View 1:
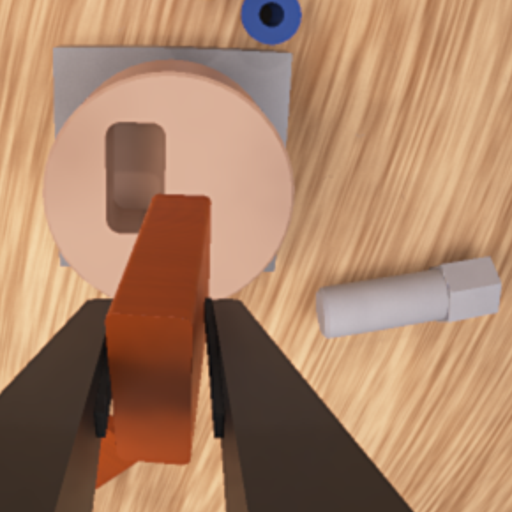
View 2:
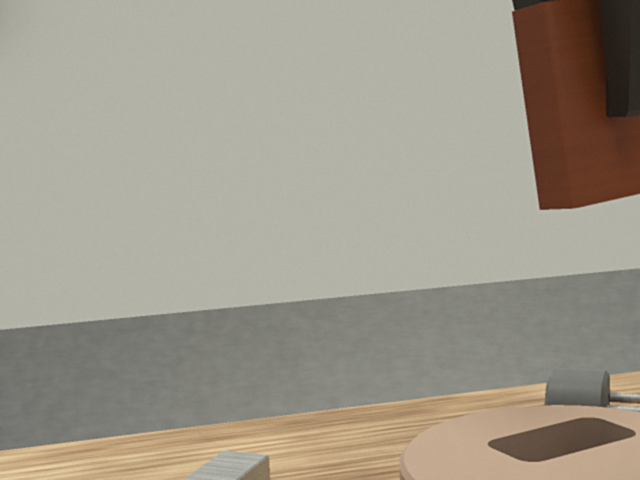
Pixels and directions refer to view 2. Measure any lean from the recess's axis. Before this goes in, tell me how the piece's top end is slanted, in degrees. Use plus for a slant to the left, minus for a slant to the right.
+7.4°
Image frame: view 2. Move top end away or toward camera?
toward
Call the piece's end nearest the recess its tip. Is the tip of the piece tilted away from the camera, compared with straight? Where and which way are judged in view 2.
No
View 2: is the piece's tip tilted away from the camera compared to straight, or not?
no
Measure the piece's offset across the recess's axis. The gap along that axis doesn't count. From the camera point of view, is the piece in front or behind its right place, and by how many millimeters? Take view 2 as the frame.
In front, 11 mm
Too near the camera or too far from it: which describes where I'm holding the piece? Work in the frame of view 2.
Too near the camera.
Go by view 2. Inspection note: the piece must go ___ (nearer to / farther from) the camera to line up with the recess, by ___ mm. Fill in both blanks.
Farther from, 11 mm
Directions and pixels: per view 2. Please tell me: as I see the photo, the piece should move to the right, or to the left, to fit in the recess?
To the left
